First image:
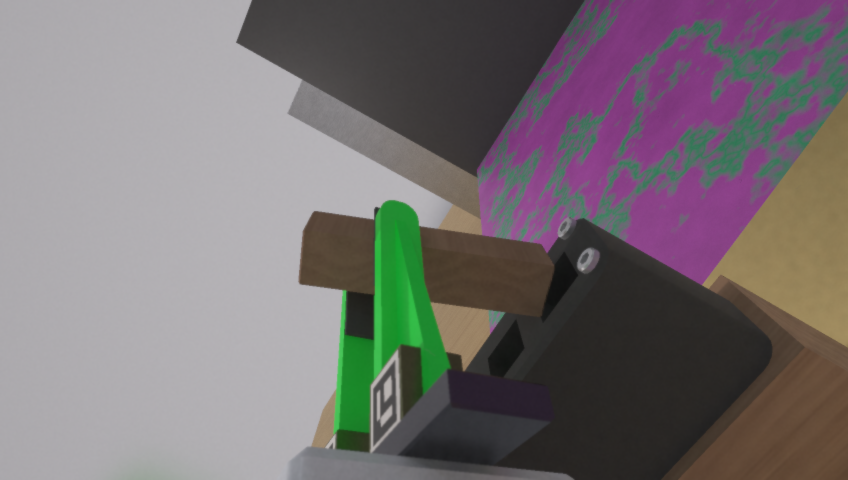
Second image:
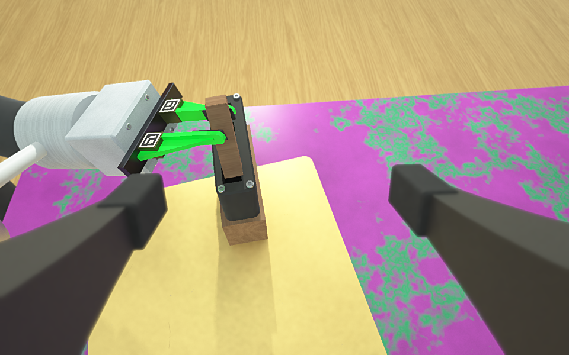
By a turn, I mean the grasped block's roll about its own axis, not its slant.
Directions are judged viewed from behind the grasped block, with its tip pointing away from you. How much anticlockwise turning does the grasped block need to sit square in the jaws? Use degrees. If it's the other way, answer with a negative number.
-24
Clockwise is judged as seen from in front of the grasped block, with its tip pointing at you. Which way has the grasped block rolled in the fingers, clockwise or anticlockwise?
Clockwise
